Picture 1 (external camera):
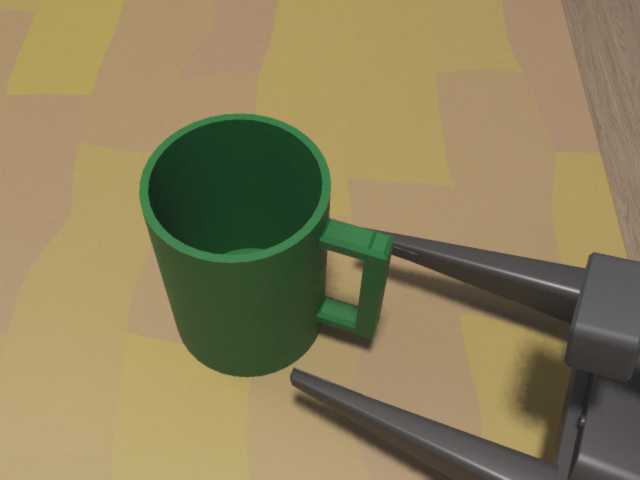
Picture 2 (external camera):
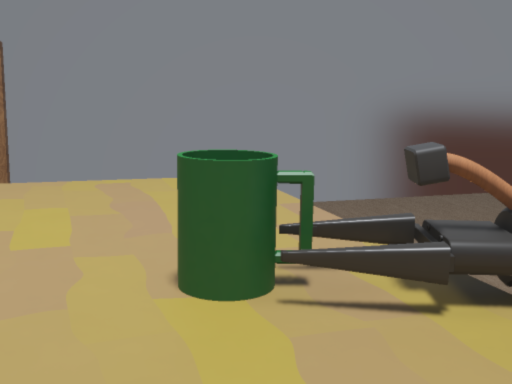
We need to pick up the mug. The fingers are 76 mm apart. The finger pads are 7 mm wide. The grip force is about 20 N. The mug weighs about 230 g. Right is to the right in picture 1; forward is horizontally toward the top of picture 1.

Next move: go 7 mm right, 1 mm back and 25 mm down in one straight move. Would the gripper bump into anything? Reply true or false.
true
